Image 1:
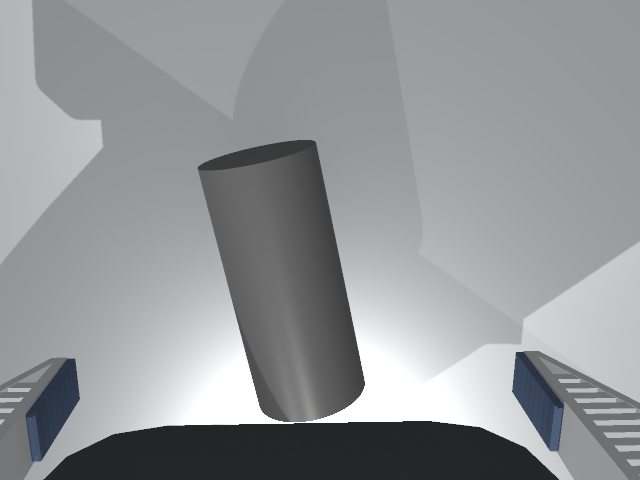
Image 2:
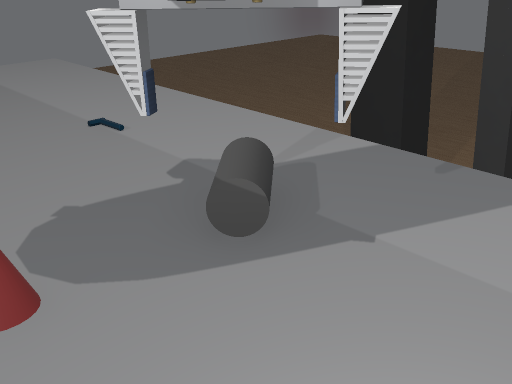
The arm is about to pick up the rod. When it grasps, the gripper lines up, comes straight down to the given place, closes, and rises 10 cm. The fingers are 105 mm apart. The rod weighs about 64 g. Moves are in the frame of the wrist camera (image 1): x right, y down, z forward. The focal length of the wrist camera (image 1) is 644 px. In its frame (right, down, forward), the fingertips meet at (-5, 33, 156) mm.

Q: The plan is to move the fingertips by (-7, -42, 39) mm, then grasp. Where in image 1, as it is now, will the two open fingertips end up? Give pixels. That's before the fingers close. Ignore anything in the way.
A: (104, 209) and (452, 207)

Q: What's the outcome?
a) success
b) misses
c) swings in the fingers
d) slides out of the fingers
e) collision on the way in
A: a

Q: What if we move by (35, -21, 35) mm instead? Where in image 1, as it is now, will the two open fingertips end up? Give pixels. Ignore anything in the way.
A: (241, 279) and (594, 275)
